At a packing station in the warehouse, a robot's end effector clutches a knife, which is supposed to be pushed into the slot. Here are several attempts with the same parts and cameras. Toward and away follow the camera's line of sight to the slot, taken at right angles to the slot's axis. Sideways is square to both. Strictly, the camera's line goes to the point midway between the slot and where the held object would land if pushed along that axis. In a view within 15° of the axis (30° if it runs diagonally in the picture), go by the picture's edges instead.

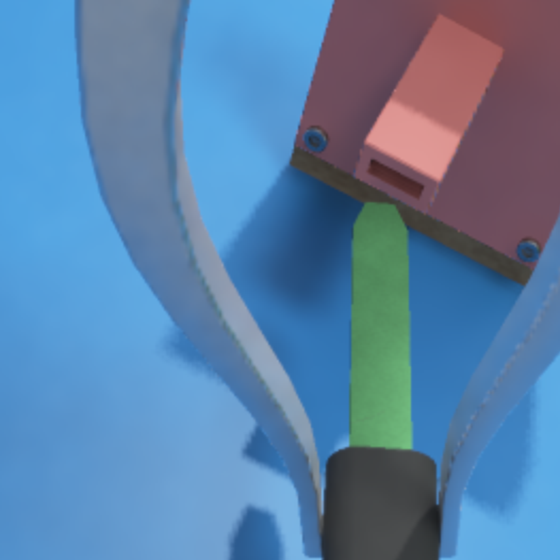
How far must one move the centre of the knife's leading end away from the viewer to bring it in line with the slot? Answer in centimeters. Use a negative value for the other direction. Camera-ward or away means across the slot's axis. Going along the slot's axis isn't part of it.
0.17
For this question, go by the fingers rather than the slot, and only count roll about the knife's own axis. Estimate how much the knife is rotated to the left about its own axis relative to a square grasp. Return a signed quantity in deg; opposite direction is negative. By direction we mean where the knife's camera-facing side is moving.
-6
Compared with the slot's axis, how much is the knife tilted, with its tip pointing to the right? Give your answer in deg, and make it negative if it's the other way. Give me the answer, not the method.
-18
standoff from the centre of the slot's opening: 1.22 cm

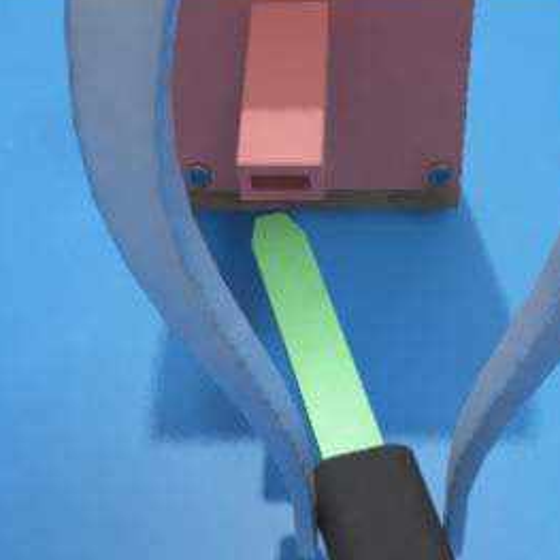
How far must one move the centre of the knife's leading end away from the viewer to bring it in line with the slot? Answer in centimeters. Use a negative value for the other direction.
0.03
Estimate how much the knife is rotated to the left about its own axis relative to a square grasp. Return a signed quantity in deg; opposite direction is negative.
0
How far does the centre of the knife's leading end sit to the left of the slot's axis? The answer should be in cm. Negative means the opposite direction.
0.17
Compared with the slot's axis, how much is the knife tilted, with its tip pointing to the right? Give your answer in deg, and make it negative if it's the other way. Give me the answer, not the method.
-16
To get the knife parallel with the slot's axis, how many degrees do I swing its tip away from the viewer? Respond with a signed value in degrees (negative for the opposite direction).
-3
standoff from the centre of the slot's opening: 1.09 cm

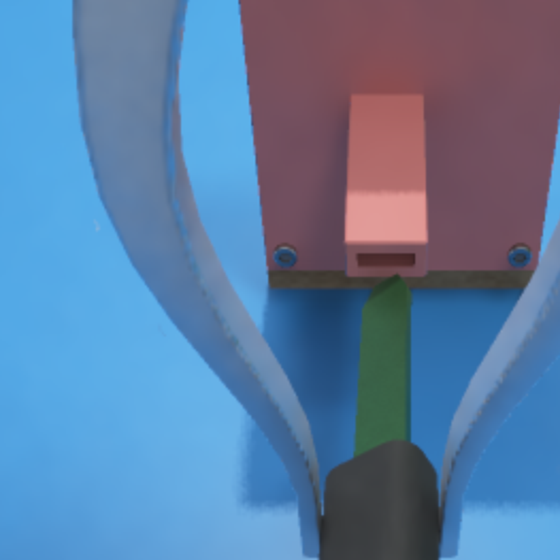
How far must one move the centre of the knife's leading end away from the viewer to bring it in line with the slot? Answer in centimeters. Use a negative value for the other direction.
-0.49
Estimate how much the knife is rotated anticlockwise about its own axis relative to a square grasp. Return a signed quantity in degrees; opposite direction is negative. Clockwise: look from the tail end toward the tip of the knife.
31
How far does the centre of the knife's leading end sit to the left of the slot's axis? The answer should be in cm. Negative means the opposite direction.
-0.03
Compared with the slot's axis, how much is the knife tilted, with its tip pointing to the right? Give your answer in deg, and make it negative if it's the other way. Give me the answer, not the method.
1
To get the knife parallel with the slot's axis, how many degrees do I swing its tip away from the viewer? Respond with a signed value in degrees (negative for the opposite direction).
-9
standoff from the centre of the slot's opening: 0.04 cm

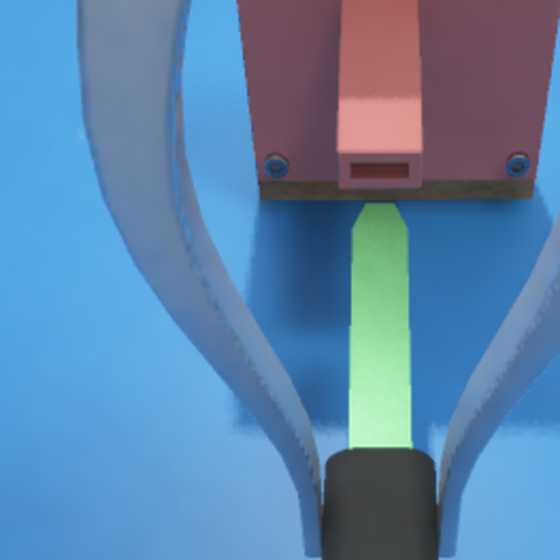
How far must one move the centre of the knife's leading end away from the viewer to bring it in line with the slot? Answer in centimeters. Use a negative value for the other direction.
0.00
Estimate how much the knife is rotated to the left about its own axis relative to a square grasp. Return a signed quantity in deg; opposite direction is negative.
0
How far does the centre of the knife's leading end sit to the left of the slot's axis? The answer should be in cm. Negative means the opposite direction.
0.00
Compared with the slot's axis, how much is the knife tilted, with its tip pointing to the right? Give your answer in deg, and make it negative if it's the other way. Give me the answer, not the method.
0
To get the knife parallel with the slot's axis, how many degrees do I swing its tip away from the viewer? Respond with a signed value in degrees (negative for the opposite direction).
0
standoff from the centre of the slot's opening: 1.05 cm

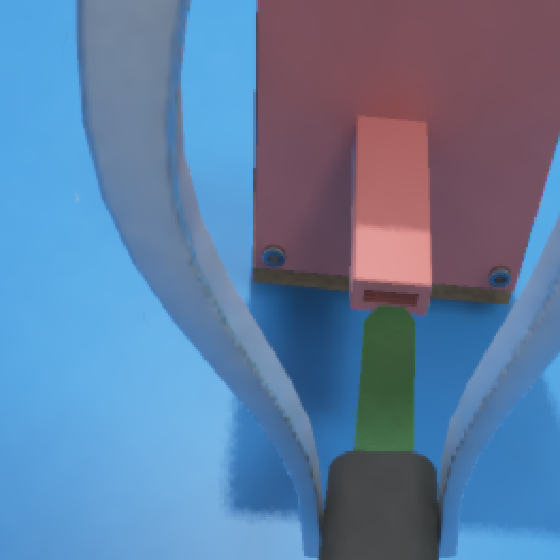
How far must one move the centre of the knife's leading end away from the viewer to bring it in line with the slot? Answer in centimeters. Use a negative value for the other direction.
0.00
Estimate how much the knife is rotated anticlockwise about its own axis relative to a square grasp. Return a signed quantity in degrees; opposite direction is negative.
0
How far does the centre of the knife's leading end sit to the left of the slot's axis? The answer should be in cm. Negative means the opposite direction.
0.00
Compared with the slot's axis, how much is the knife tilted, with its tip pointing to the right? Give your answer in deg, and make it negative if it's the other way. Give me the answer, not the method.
1
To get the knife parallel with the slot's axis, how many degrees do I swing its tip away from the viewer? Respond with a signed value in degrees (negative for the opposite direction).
-18
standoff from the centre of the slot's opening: 0.31 cm

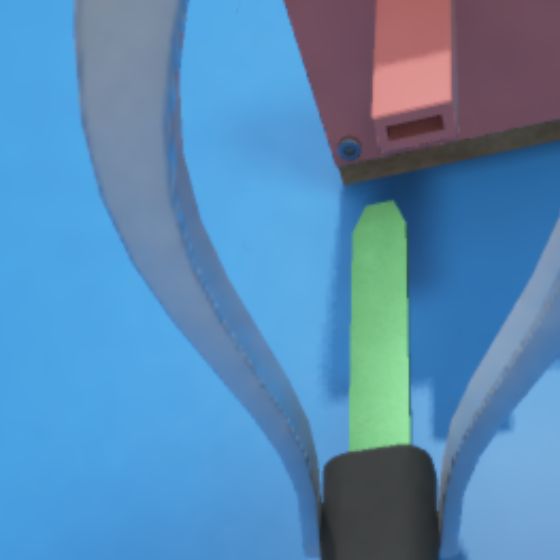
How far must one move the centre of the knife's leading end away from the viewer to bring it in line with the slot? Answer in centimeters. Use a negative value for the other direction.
0.18
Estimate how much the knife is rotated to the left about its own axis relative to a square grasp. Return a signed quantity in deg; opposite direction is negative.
13
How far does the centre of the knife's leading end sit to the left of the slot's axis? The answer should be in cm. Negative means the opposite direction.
0.69
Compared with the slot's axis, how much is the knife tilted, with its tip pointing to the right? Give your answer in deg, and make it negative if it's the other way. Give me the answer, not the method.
-1
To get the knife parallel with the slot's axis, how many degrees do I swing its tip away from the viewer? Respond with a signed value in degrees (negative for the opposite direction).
0
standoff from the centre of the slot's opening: 2.67 cm
